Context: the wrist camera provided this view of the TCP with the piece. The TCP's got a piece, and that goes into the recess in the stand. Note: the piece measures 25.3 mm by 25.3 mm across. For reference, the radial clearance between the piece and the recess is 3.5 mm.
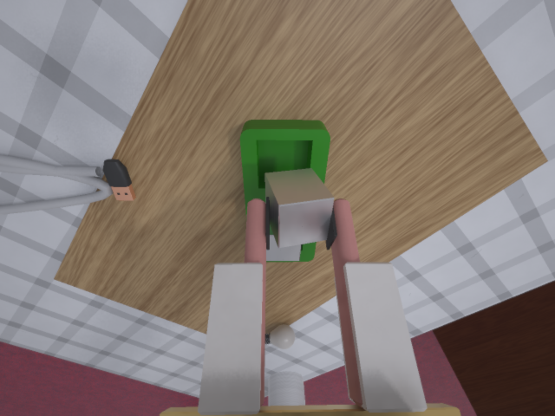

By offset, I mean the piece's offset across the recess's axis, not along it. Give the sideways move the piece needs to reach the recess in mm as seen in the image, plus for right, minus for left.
-0.9 mm
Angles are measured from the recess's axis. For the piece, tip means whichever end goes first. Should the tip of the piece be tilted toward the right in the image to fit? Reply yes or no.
yes
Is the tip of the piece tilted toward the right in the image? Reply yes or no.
no
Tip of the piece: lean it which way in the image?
Right
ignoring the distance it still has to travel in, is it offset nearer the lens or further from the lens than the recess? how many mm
further from the lens, 5.2 mm
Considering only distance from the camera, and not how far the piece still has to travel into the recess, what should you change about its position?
Move it closer to the camera
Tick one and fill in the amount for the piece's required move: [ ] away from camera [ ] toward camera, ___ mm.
Toward camera, 5.2 mm
